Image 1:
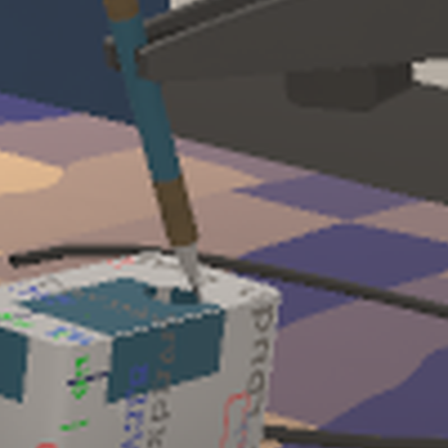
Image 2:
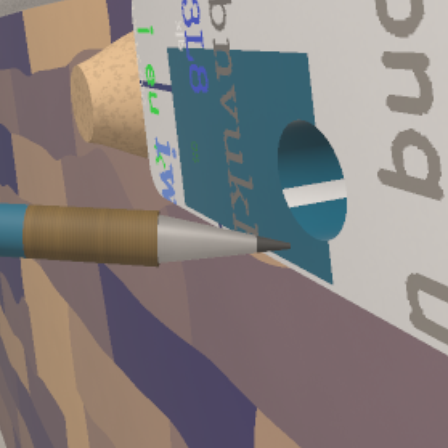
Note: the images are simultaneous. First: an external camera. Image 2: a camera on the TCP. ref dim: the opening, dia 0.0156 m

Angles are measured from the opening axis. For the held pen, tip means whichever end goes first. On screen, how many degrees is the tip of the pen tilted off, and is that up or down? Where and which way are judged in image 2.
13°, down
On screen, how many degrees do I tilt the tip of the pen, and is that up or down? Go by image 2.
13°, up
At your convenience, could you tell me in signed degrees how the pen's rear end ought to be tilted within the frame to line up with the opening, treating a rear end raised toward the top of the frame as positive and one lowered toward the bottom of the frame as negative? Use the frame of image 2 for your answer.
-13°
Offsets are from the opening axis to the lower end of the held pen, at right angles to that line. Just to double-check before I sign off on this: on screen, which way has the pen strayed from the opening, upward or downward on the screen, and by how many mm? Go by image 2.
Downward, 7.8 mm
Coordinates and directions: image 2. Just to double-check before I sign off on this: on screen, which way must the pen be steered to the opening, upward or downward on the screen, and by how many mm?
Upward, 7.8 mm
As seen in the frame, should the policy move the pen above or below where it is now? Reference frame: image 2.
Above
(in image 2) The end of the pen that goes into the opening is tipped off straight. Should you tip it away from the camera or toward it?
away
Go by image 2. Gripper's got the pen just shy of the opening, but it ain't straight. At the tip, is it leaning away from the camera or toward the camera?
Toward
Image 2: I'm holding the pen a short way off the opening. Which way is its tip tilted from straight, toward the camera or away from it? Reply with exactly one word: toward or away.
toward
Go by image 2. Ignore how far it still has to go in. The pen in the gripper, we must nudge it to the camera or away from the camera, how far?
To the camera, 5.4 mm.
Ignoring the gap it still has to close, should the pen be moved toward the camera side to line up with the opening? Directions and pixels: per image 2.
Yes
